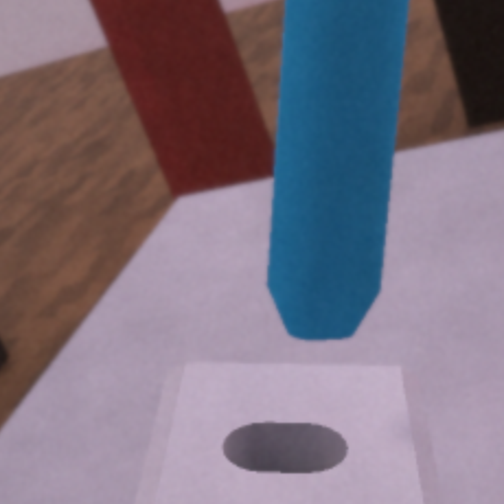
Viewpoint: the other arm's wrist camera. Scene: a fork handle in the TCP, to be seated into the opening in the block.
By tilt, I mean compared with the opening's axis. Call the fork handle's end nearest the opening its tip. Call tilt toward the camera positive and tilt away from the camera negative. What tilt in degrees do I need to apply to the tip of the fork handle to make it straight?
-7.8°
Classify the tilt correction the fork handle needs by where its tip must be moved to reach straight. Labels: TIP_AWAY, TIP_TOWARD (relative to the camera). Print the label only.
TIP_AWAY
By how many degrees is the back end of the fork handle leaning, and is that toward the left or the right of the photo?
3.1°, toward the right.
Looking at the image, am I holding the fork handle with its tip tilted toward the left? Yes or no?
Yes
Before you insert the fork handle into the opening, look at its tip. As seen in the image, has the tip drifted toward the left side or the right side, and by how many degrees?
The left side, 3.1 degrees
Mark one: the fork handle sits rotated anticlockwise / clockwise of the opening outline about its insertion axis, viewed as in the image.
anticlockwise
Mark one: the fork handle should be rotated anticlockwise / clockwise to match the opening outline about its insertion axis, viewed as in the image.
clockwise
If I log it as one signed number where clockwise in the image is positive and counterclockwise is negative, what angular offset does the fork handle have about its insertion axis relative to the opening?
-19.5°
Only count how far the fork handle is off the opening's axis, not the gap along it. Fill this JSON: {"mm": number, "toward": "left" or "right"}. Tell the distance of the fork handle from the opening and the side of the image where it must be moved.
{"mm": 2.9, "toward": "left"}
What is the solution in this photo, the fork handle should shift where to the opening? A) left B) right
A
